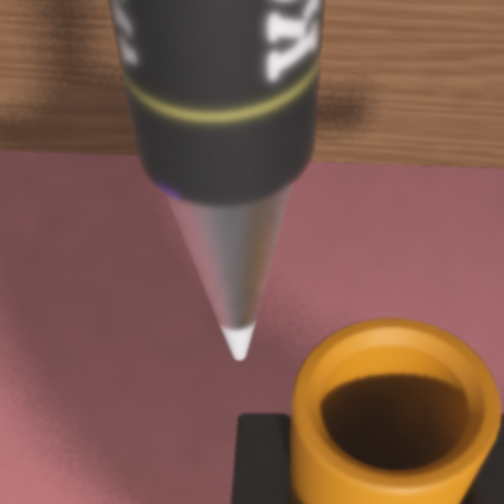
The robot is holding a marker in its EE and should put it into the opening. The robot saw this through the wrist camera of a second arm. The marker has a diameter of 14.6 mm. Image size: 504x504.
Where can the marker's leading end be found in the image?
(239, 354)
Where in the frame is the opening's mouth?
(395, 398)
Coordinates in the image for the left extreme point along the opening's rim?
(320, 394)
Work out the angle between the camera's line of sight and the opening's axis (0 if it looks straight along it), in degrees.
33
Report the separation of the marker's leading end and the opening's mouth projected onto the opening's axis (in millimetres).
0.9
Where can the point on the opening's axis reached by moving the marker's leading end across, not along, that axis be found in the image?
(396, 394)
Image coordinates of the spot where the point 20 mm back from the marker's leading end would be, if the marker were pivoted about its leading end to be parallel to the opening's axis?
(227, 229)
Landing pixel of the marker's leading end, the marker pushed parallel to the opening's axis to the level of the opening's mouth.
(240, 359)
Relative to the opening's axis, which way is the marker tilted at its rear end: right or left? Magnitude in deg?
1 deg right
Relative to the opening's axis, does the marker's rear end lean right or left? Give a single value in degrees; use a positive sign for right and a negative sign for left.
+1
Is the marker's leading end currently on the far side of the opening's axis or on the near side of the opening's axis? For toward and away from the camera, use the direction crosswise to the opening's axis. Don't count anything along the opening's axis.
far side
